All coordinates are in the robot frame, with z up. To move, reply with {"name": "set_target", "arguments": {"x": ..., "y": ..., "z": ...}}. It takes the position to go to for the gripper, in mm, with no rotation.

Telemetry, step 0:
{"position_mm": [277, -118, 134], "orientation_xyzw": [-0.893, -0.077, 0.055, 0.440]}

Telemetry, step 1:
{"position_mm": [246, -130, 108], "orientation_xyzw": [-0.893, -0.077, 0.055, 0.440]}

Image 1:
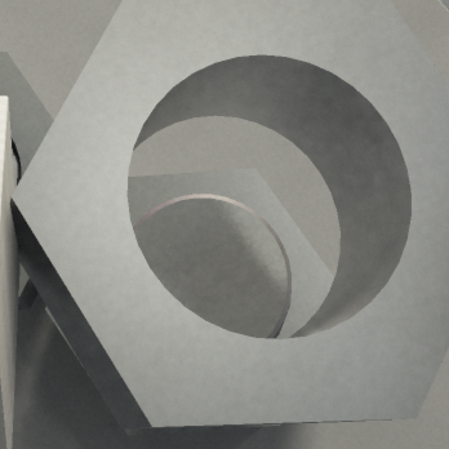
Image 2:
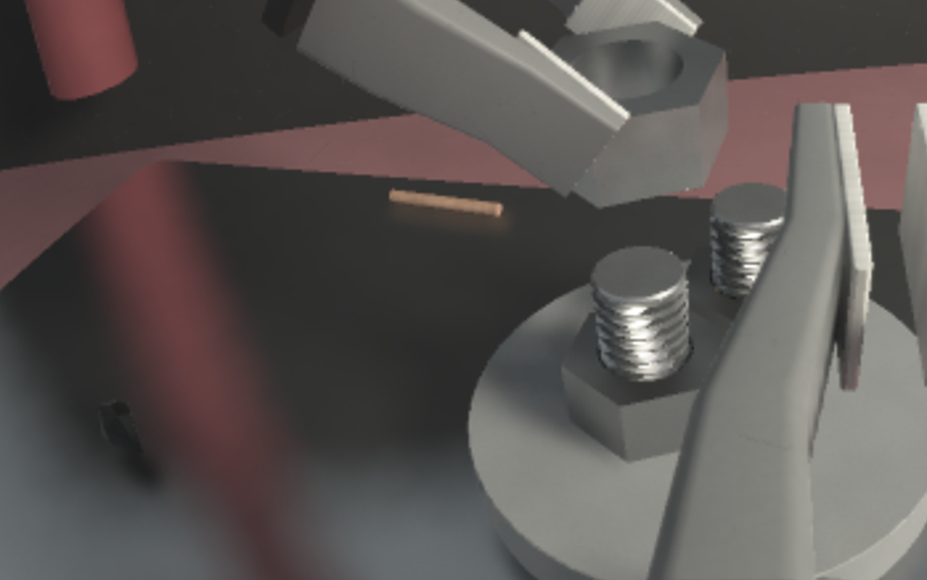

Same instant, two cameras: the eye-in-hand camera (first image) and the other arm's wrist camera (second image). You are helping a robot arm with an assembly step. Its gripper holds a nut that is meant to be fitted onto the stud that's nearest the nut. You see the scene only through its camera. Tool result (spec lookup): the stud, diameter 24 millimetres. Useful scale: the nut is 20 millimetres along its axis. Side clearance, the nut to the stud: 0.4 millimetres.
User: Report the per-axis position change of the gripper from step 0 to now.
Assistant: [-31, -12, -26]
